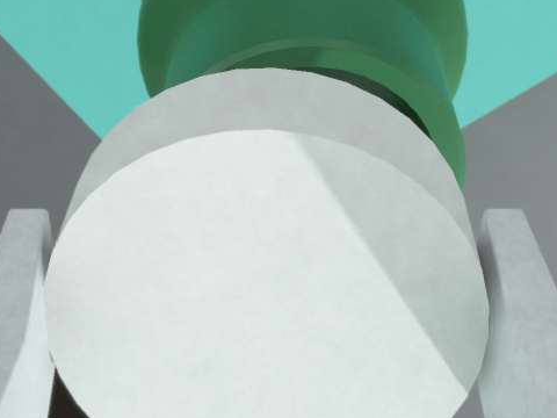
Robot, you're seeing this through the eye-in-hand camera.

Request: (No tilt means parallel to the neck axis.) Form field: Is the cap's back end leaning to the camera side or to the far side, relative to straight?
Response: The back end leans 4° to the camera side.
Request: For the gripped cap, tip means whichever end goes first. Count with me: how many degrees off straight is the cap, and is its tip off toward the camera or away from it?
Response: 4 degrees, away from the camera.
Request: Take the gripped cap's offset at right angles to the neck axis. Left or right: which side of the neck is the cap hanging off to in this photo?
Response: left
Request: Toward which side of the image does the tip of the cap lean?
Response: Right
